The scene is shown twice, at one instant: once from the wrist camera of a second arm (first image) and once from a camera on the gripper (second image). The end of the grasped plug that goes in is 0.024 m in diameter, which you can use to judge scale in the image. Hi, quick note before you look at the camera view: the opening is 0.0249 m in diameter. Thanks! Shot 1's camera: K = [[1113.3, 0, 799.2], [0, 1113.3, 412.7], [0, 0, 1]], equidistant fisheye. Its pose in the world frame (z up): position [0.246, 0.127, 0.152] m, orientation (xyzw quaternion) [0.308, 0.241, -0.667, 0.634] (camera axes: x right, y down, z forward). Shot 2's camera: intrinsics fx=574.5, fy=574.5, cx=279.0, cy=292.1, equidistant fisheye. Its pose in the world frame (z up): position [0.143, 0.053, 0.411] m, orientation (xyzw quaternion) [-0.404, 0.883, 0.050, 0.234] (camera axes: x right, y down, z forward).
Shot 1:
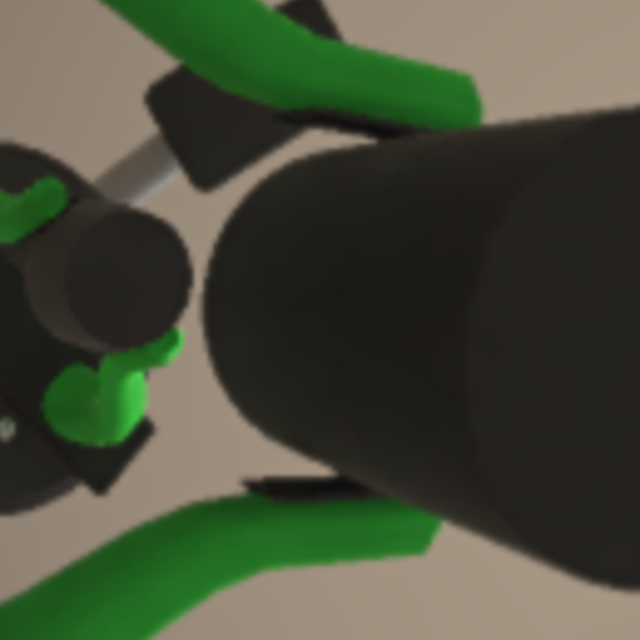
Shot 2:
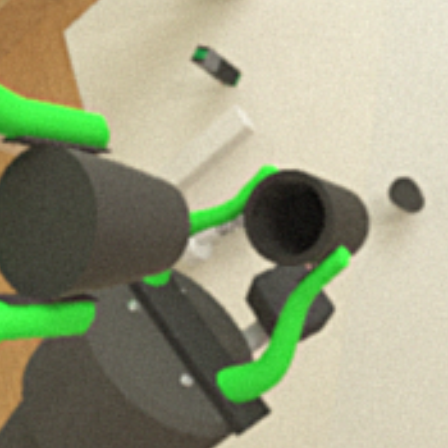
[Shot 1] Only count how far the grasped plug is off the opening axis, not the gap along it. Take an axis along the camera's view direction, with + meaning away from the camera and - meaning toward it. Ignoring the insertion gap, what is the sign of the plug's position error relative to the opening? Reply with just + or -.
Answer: -

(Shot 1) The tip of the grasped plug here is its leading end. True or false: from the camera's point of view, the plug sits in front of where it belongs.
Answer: True
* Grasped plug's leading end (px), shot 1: (129, 279)
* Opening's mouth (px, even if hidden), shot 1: (346, 304)
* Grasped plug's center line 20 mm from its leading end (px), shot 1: (105, 275)
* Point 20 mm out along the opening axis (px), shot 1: (279, 295)
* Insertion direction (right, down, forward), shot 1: [0.73, 0.13, -0.67]
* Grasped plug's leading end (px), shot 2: (148, 226)
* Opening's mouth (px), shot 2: (287, 217)
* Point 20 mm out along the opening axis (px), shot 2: (262, 213)
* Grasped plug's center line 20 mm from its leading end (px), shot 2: (86, 223)
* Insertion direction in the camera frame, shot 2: [0.36, -0.07, 0.93]
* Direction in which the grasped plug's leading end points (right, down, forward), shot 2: [0.36, -0.07, 0.93]
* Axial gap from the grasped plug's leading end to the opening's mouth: 67.7 mm
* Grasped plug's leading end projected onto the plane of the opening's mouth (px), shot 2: (269, 232)
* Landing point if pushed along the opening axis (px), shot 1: (275, 300)

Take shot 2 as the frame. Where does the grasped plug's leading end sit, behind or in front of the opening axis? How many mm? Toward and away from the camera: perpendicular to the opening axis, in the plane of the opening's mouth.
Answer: 5.4 mm behind

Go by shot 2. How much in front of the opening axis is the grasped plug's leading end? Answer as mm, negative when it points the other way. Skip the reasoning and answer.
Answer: -5.4
